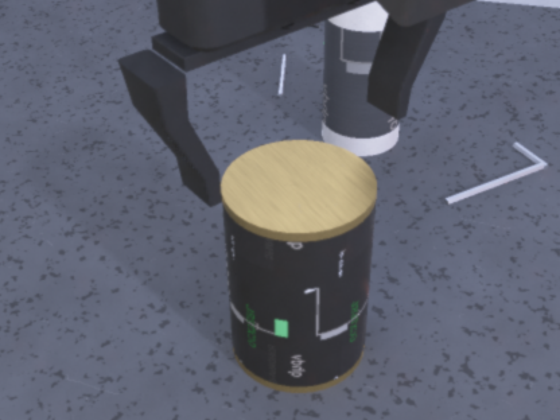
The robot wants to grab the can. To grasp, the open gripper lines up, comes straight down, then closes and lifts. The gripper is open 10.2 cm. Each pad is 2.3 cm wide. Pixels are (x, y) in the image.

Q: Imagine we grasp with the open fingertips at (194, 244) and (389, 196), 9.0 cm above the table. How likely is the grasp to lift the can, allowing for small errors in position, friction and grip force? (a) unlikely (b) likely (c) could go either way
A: b
